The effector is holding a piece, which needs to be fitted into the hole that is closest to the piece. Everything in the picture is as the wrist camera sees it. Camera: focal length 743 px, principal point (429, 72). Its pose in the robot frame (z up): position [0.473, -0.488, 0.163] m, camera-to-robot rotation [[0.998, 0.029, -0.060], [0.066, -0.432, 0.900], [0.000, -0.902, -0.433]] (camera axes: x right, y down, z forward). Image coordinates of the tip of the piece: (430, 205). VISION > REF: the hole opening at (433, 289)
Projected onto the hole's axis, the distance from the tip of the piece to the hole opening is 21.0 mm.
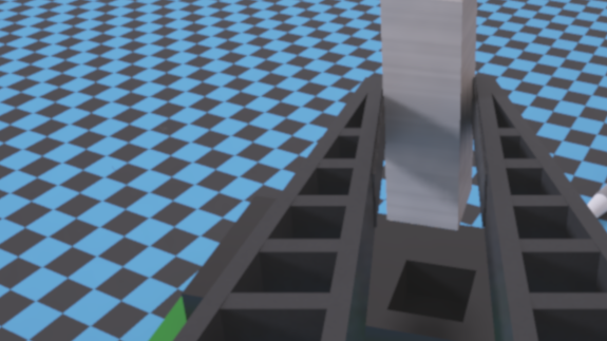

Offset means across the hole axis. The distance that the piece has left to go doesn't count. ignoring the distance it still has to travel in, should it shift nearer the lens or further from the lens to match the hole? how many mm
nearer the lens, 8.0 mm
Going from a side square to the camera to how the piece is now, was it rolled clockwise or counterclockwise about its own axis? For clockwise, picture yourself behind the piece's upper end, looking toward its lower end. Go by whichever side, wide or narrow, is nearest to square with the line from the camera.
Clockwise
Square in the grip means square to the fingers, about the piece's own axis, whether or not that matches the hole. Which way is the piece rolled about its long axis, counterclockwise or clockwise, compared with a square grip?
Clockwise
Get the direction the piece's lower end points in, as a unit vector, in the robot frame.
[0.00, 0.00, -1.00]
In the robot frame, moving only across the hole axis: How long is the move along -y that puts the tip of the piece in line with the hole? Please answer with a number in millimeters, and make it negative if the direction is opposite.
+7.9
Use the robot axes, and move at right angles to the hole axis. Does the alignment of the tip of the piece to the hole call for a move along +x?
Yes
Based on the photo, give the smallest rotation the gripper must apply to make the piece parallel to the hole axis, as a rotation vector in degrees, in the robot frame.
[0, 0, 0]
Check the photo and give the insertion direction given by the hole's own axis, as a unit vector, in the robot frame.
[0.00, 0.00, -1.00]
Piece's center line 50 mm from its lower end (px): (430, 28)
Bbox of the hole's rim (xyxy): [386, 259, 476, 322]
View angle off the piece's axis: 54°
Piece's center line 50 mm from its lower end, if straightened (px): (430, 28)
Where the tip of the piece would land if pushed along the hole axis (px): (430, 269)
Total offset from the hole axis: 8.0 mm
